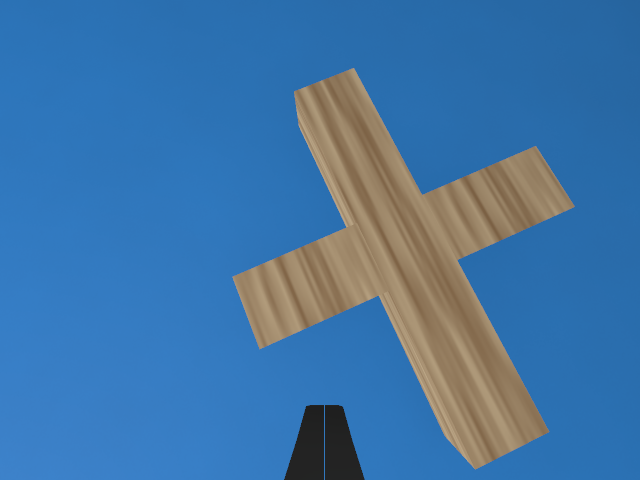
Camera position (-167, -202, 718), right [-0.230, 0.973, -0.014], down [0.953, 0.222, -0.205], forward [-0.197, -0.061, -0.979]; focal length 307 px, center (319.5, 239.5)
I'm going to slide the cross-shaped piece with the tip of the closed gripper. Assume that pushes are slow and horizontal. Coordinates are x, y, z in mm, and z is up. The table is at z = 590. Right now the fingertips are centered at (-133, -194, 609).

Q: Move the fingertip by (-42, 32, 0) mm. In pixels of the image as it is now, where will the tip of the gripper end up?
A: (442, 307)

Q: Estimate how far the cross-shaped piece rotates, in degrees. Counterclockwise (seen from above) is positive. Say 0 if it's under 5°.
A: 16
